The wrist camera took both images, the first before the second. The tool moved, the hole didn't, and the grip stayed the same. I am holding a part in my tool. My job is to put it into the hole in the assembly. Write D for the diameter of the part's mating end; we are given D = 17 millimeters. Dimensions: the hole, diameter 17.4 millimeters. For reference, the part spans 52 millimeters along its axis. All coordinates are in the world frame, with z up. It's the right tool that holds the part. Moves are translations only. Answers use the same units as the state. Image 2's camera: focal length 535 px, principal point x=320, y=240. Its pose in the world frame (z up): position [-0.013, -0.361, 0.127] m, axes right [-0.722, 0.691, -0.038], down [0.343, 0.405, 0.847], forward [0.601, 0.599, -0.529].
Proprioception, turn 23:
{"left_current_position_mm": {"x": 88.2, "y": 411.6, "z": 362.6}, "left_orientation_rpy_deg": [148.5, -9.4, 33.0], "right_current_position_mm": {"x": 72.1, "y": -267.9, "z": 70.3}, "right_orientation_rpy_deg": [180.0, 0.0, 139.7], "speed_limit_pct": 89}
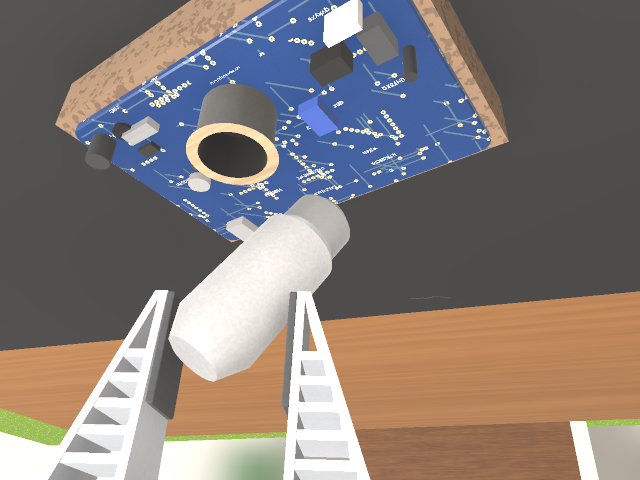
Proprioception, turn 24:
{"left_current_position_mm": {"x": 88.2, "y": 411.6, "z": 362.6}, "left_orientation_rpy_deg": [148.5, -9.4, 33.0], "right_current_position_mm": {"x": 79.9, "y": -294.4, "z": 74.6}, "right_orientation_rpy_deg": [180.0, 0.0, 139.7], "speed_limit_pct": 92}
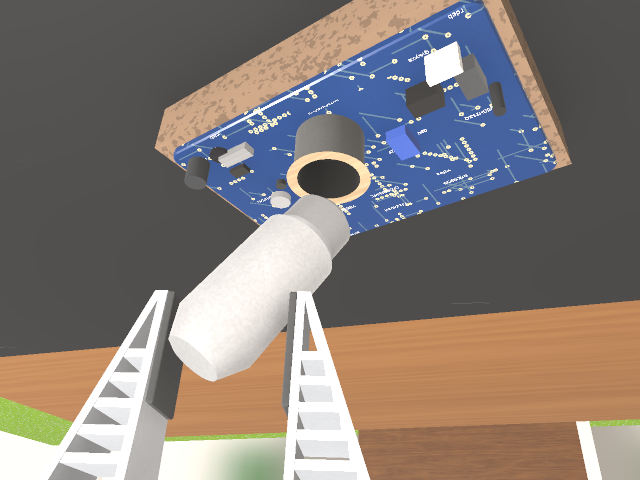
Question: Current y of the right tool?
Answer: -294.4 mm

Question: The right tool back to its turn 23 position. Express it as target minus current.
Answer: {"x": -7.8, "y": 26.5, "z": -4.3}

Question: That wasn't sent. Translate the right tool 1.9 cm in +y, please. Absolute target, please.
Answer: {"x": 79.9, "y": -275.4, "z": 74.6}
